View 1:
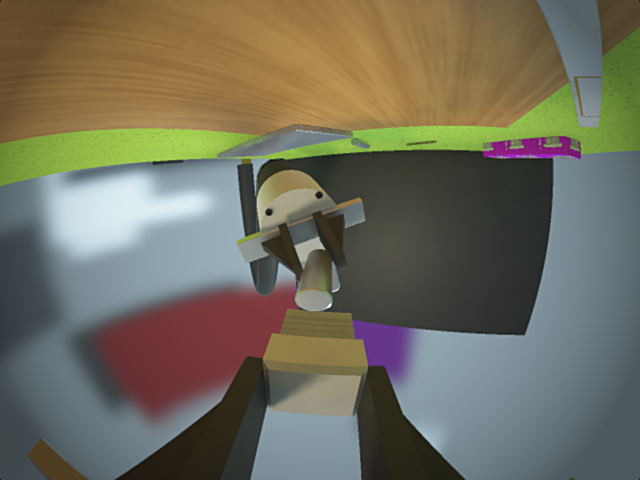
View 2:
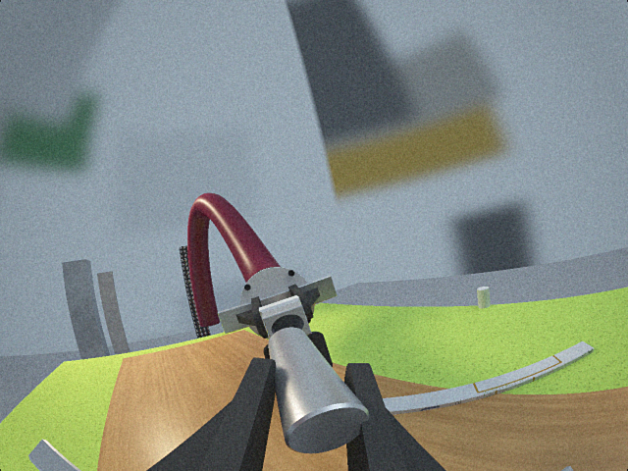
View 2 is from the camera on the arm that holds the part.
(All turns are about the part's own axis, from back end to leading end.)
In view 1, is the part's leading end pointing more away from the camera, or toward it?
Toward

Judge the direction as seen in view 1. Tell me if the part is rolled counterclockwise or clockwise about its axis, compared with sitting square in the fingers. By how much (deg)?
Clockwise, 20 degrees

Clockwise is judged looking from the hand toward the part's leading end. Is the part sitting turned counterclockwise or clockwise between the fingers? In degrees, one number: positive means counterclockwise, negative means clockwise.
20

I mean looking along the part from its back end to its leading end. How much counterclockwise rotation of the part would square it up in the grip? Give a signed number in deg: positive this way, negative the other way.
-20
